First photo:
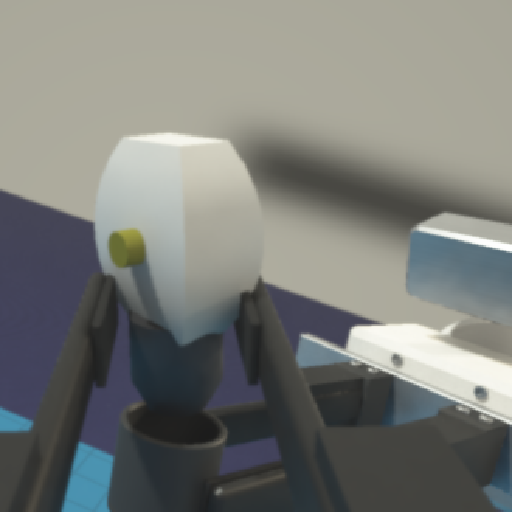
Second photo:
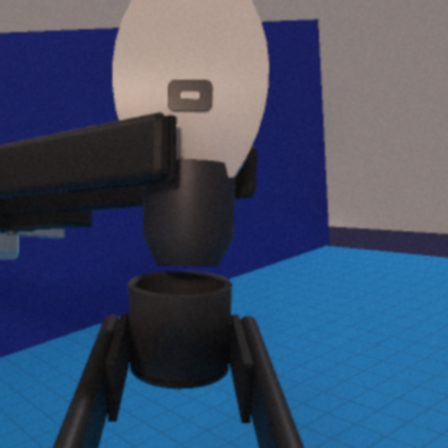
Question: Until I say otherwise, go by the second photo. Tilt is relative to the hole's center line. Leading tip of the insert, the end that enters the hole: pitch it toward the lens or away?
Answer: Away

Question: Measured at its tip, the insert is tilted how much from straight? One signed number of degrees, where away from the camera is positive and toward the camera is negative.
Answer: -13°

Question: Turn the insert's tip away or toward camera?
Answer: away

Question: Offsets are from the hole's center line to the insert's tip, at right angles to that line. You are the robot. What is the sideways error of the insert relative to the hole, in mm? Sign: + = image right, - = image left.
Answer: +1.9 mm

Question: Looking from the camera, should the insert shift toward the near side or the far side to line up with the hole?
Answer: Far side
